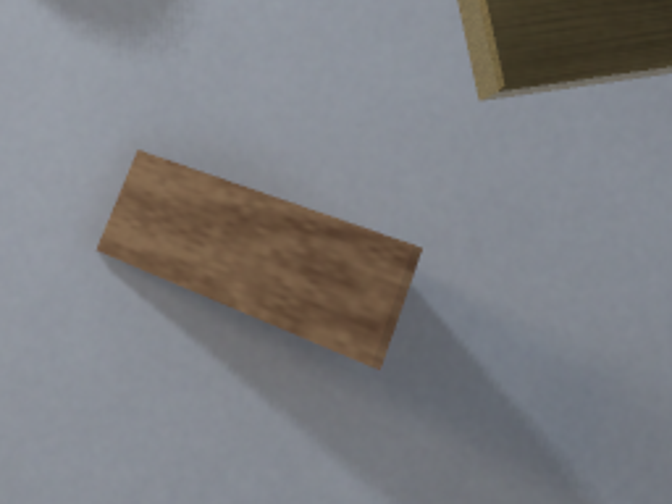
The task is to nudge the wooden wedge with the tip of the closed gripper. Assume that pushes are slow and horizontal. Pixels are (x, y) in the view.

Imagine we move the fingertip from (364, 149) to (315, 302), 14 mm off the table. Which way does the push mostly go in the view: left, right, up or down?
down

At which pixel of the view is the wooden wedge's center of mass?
(281, 264)

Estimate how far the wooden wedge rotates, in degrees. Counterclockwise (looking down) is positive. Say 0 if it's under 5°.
-30
